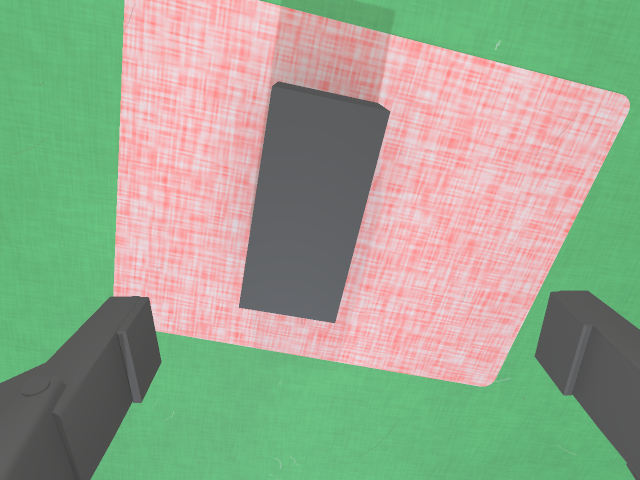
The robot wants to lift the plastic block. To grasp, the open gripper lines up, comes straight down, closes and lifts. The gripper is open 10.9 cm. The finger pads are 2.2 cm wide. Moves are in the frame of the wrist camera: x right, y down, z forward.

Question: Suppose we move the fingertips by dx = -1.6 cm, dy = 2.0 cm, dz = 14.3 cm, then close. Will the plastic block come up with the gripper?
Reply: No

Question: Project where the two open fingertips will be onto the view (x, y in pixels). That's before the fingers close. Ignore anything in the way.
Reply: (220, 312) and (394, 310)
